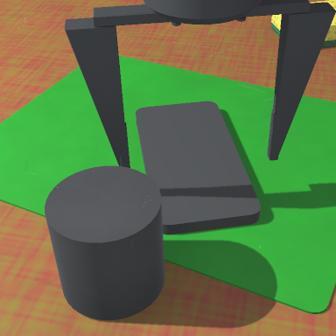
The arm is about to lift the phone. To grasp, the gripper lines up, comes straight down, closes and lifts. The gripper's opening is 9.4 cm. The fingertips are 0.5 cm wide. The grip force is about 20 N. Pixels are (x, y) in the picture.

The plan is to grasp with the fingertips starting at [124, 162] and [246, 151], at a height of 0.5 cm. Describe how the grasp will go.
It's held firmly, and lifts cleanly.
